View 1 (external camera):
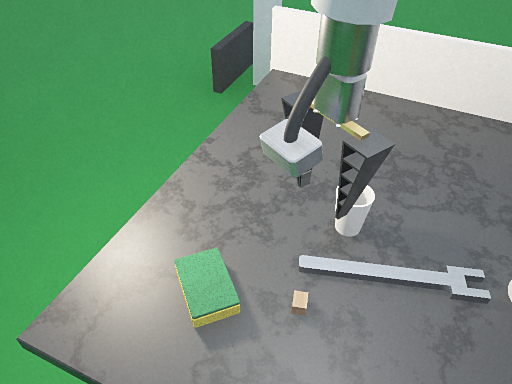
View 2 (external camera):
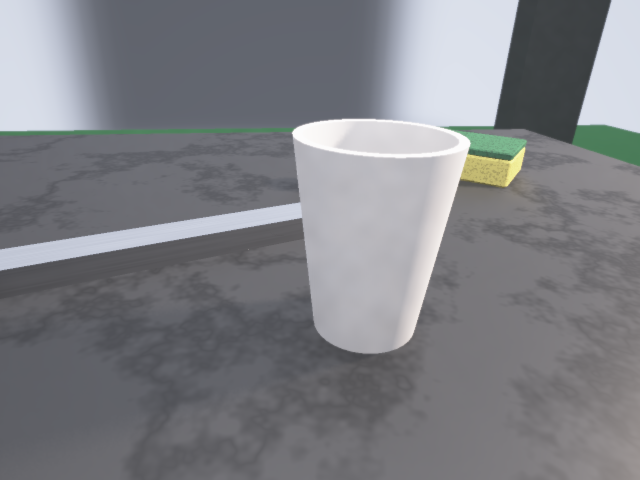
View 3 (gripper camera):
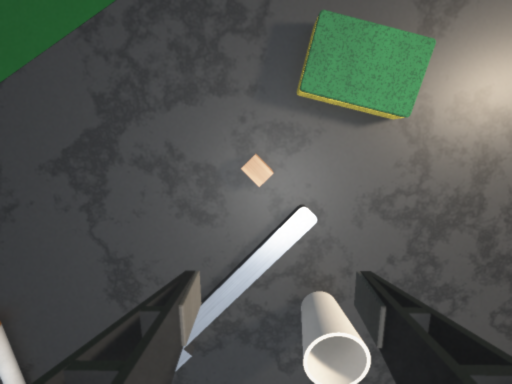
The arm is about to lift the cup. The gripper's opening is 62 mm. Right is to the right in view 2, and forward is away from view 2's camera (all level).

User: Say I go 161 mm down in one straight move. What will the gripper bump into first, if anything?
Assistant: Nothing
